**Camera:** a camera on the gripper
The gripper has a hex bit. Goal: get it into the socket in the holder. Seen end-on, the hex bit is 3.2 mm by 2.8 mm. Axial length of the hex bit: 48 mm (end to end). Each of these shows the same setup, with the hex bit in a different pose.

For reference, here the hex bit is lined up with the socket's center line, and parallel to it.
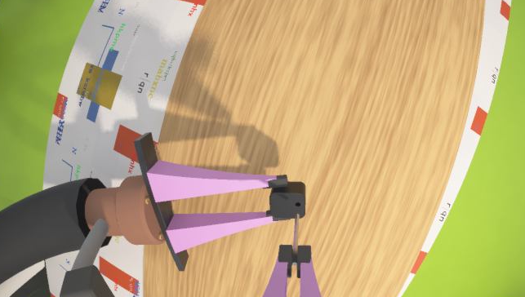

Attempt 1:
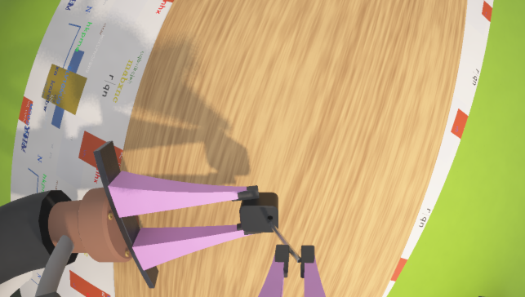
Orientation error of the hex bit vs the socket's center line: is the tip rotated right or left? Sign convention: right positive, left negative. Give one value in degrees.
-20
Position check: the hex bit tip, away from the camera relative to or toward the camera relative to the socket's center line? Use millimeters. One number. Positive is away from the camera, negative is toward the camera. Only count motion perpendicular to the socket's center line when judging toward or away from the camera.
3.9
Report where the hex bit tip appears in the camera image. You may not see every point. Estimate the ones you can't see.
(270, 223)
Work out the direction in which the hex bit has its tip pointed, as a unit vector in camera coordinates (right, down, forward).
[-0.46, -0.26, 0.85]

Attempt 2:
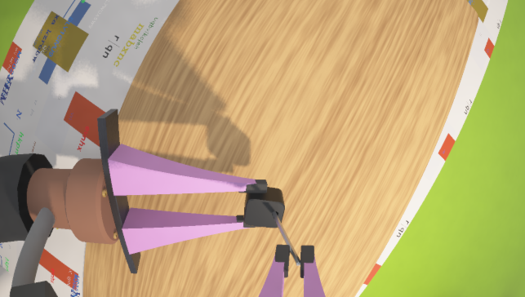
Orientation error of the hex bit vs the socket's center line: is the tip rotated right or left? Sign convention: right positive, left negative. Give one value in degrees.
-12
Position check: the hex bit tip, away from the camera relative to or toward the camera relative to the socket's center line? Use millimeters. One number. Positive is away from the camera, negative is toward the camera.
-1.6
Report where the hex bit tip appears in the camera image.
(273, 213)
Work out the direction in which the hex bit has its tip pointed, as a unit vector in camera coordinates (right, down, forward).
[-0.39, -0.46, 0.79]

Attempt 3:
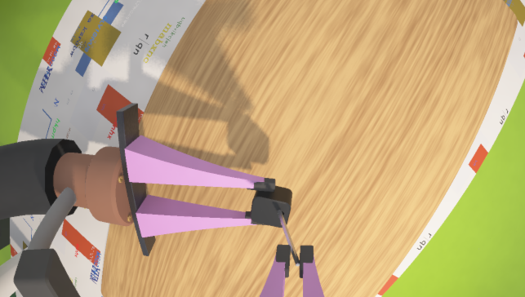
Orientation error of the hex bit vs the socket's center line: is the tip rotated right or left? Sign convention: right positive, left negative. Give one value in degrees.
-18
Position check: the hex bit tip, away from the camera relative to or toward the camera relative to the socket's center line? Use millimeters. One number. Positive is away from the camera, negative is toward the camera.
-2.2
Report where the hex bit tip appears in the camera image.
(279, 211)
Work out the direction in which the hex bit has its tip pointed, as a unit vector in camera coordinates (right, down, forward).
[-0.31, -0.50, 0.81]

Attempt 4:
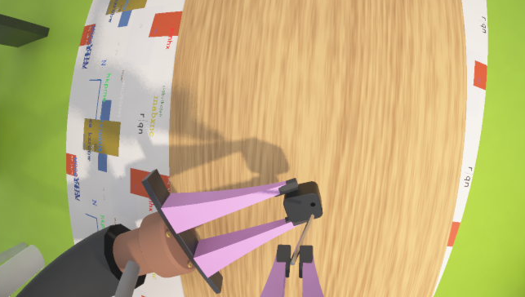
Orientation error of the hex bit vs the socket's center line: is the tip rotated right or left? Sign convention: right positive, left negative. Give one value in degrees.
14
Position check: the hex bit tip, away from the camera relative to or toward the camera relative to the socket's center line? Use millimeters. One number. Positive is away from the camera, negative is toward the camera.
0.9
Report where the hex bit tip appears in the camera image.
(312, 215)
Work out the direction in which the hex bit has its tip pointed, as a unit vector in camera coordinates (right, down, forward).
[0.23, -0.41, 0.88]

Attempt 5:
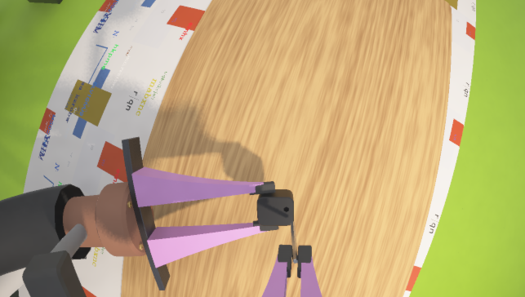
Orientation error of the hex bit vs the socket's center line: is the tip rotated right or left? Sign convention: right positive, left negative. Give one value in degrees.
0
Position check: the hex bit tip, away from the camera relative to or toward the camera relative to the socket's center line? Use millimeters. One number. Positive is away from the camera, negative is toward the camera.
7.7
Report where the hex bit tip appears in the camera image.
(292, 222)
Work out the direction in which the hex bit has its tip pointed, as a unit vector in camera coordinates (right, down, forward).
[-0.10, -0.25, 0.96]

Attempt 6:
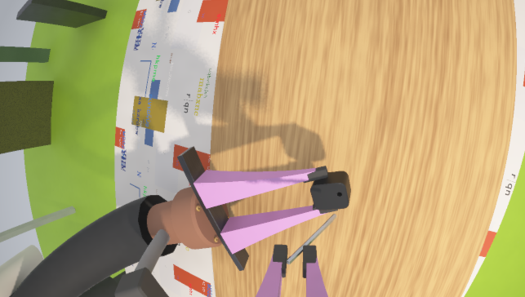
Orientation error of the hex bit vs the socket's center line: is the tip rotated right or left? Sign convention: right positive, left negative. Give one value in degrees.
24
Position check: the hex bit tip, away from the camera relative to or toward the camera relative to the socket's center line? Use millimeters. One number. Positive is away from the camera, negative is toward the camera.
3.2
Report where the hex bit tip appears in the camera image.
(335, 215)
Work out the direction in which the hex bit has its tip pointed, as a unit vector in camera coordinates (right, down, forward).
[0.60, -0.44, 0.66]

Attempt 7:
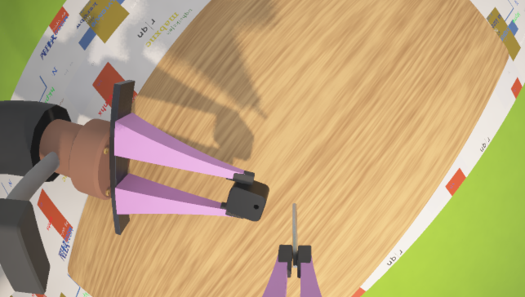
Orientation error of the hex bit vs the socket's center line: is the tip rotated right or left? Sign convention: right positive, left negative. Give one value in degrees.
-5
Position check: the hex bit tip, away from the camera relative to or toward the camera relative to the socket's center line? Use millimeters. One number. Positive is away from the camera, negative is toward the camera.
-10.6
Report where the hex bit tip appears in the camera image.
(294, 204)
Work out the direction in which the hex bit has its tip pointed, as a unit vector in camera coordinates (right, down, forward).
[-0.05, -0.63, 0.77]
